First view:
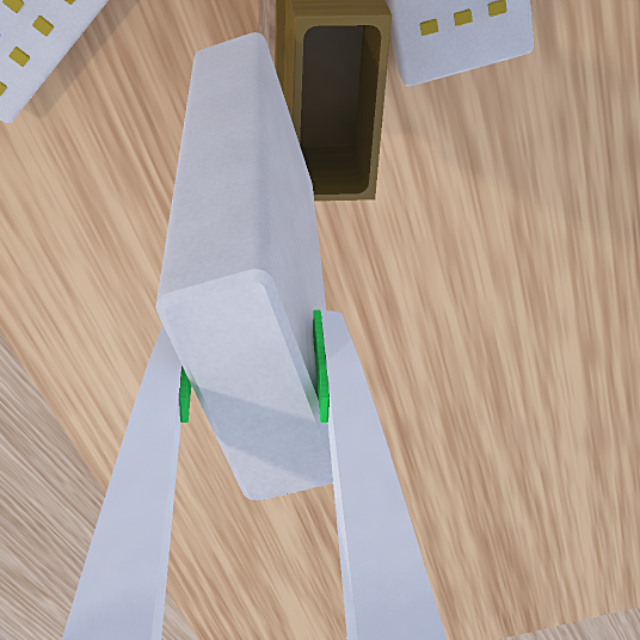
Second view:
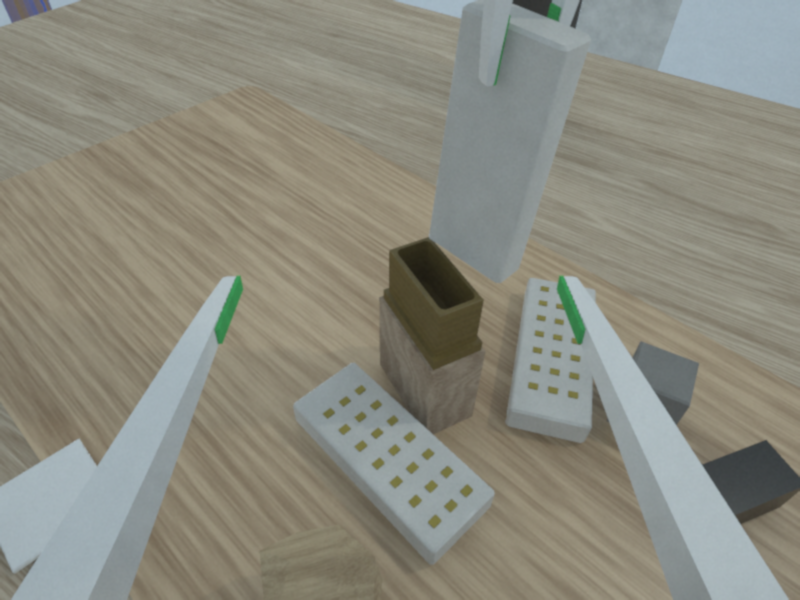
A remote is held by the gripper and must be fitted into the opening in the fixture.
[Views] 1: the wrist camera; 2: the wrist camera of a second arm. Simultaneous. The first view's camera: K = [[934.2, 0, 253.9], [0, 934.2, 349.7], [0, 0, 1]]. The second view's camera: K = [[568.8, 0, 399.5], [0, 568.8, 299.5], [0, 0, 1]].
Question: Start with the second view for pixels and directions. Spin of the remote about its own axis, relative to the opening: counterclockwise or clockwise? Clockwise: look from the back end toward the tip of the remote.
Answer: Counterclockwise
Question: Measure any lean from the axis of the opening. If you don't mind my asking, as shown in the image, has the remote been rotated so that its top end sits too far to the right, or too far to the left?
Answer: Its top end sits 3° too far to the right.
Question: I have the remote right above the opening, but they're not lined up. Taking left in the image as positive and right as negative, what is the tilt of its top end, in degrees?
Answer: -3°
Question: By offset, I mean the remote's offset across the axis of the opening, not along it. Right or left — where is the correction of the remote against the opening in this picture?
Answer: Left
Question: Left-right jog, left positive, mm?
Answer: 15 mm
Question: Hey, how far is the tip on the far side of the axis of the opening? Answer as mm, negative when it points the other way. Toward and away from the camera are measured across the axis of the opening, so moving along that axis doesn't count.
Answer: 11
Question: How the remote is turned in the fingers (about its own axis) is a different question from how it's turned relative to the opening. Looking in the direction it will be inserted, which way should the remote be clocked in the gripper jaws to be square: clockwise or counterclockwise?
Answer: Clockwise
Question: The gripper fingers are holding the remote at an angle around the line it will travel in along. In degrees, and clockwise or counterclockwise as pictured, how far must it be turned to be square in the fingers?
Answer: 18 degrees, clockwise
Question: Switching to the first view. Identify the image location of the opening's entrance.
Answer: (337, 115)
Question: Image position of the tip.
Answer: (255, 124)
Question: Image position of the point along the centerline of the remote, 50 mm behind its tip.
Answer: (256, 233)
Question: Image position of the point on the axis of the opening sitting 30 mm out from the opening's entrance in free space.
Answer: (355, 176)
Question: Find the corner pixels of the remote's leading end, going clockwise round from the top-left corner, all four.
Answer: (198, 54), (258, 34), (308, 187), (253, 204)
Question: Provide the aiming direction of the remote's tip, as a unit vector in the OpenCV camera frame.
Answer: [0.00, -0.59, 0.81]
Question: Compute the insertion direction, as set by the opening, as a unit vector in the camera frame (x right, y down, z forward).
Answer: [-0.05, -0.62, 0.79]
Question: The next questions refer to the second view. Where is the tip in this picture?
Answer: (472, 253)
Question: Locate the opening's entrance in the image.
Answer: (434, 273)
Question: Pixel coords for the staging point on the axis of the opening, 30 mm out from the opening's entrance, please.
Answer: (439, 217)
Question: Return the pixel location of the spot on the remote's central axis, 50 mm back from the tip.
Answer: (495, 153)
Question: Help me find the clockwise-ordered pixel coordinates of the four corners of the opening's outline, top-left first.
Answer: (395, 250), (428, 239), (477, 297), (441, 311)
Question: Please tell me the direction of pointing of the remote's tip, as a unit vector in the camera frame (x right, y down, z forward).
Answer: [-0.08, 0.68, 0.73]
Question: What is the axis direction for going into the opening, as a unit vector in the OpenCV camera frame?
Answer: [-0.02, 0.69, 0.73]
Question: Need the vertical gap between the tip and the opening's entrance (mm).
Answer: 4 mm
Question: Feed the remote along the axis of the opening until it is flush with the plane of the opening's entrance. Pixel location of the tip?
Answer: (471, 259)
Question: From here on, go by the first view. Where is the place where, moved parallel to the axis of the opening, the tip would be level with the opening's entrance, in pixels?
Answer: (254, 117)
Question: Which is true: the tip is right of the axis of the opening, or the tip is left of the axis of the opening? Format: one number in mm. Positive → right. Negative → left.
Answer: -19
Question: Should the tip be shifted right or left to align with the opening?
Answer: Right
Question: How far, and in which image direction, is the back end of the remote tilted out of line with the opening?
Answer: 2° to the left
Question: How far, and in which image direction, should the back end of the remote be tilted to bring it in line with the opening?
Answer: 2° to the right
